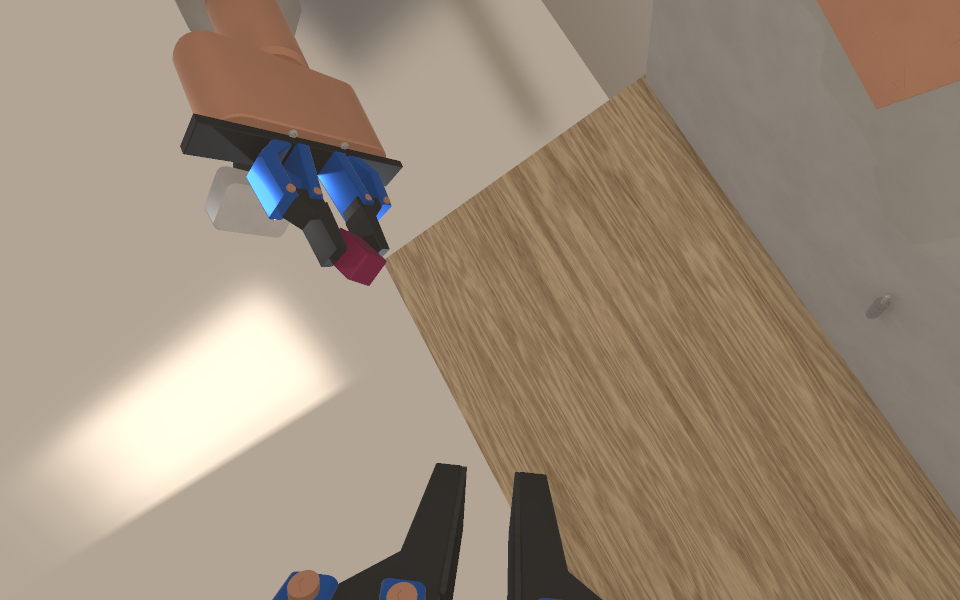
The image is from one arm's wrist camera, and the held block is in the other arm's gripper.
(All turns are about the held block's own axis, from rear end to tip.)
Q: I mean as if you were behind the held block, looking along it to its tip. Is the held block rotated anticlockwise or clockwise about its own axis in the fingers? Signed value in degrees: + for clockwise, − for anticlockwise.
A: -20
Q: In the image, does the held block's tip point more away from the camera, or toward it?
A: toward
